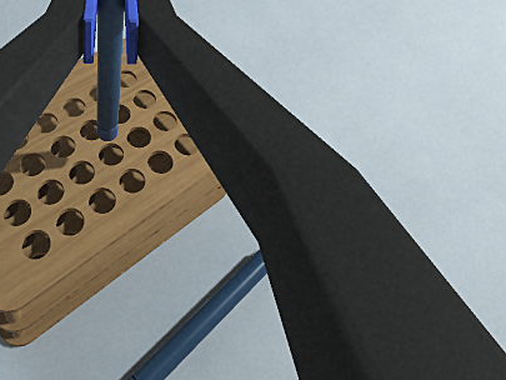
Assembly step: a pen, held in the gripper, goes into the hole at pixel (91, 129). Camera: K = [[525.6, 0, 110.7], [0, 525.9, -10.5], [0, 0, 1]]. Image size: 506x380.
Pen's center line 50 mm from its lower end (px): (109,44)
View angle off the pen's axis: 30 degrees
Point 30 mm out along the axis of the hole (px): (90,79)
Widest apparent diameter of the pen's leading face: 15 px
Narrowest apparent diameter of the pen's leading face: 13 px
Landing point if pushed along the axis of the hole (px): (107,157)
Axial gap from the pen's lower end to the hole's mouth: 0.015 m
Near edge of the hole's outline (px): (91,140)
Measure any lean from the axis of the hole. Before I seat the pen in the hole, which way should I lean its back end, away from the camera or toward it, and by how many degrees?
Away from the camera, by 5 degrees.
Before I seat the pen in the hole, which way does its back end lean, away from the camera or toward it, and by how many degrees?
Toward the camera, by 5 degrees.
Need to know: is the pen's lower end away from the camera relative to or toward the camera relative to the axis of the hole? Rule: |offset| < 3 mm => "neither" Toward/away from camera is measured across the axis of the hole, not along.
Toward
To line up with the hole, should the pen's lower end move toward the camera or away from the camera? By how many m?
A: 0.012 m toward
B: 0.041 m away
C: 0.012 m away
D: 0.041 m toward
C
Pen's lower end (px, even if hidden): (107,133)
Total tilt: 5 degrees
